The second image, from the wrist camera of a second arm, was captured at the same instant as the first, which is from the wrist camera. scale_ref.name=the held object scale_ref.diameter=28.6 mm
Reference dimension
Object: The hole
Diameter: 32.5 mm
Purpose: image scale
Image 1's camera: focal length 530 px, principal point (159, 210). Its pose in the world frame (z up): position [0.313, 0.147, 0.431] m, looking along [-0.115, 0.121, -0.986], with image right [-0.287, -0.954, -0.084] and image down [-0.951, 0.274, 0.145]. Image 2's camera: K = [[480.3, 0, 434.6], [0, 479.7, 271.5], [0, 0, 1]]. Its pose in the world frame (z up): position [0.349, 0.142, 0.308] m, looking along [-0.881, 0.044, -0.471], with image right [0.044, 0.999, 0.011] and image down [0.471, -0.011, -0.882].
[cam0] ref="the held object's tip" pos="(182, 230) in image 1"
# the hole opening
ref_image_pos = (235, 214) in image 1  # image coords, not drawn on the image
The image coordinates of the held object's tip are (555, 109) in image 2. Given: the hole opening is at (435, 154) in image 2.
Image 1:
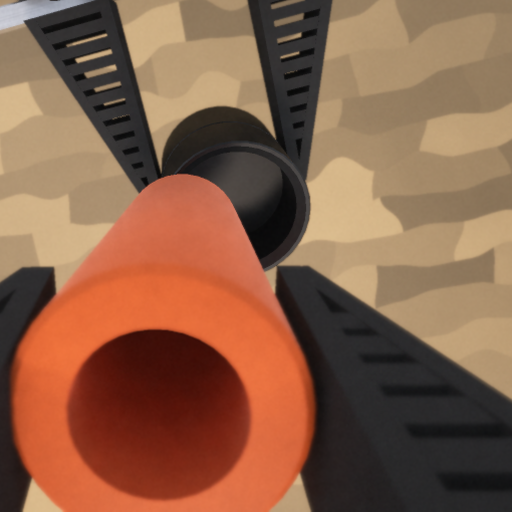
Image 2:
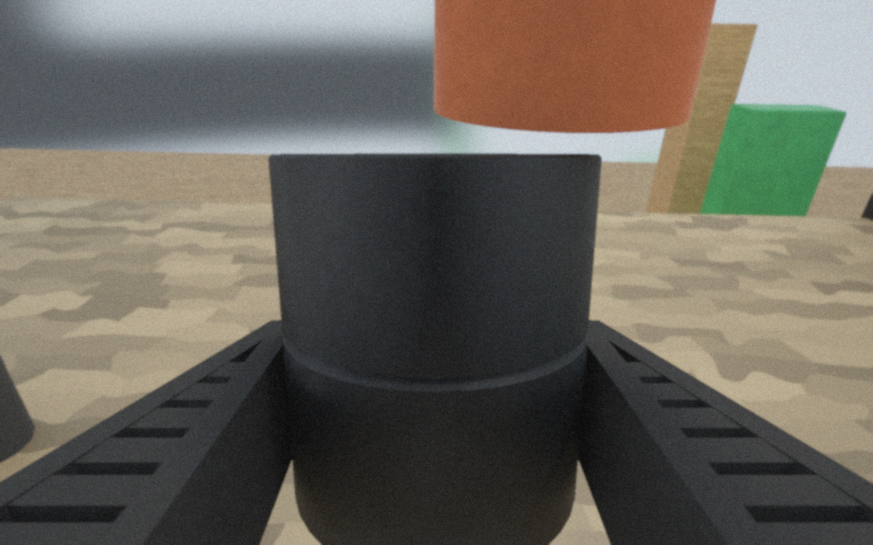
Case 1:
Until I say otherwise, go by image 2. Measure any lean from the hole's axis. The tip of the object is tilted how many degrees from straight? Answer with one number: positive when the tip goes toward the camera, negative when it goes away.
-14°

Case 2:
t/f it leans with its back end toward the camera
true

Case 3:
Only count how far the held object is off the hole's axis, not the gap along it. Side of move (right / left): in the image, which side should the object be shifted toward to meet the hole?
Left

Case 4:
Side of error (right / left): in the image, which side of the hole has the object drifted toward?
Right
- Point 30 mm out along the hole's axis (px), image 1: (253, 269)
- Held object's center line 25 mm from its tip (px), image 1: (179, 254)
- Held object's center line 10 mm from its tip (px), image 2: (565, 13)
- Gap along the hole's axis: 5.1 mm
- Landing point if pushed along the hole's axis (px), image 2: (552, 154)
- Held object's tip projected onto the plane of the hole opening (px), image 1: (181, 222)
